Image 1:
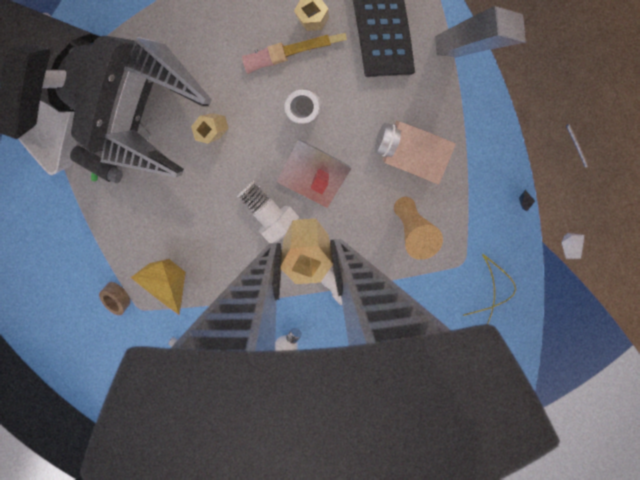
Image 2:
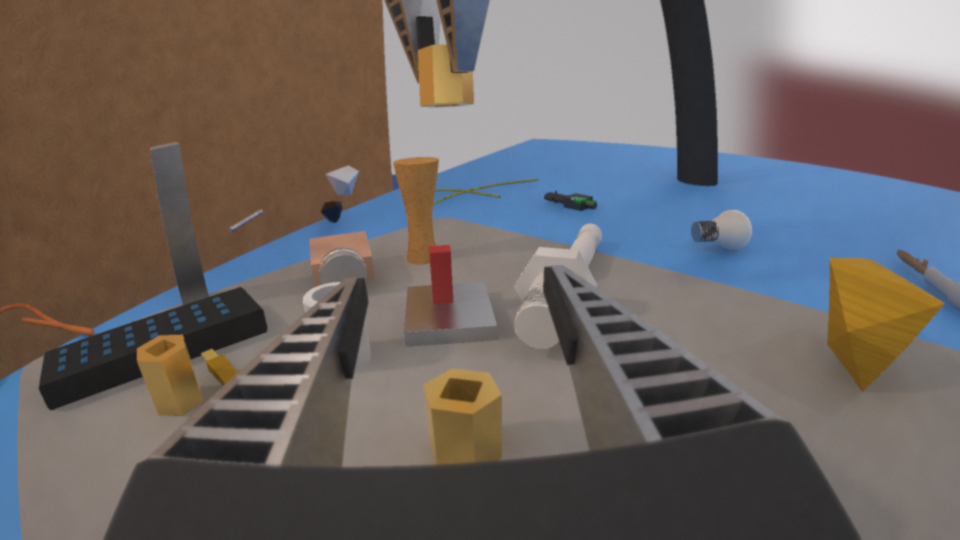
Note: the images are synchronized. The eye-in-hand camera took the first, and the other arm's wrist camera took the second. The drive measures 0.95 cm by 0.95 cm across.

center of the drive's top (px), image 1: (319, 186)
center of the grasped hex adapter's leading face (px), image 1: (306, 236)
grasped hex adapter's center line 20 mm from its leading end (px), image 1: (306, 260)
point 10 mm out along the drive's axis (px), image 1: (318, 190)
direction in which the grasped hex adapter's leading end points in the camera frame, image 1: [-0.05, -0.54, 0.84]
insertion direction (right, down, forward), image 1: [0.05, -0.49, 0.87]
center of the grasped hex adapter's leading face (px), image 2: (447, 105)
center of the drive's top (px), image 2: (439, 248)
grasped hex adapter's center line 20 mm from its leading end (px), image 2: (445, 58)
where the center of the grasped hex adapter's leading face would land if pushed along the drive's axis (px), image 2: (453, 248)
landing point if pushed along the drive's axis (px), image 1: (314, 193)

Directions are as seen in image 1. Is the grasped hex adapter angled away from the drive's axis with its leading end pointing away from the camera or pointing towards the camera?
towards

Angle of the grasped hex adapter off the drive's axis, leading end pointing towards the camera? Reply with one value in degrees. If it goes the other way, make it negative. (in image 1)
2

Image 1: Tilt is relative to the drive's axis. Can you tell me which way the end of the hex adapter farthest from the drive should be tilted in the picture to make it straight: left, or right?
Left

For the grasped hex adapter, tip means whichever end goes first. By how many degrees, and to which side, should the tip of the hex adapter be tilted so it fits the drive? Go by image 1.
6° to the right

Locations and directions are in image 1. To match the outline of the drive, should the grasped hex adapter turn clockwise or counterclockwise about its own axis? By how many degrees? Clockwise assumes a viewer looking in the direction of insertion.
clockwise, 1°

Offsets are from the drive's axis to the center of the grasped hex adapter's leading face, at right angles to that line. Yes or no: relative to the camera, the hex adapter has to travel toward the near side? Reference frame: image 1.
Yes

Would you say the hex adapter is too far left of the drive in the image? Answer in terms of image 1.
Yes

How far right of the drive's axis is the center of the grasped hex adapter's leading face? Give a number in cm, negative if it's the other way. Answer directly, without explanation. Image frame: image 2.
0.62

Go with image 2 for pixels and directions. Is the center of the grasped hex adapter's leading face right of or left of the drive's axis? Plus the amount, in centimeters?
right, 0.62 cm
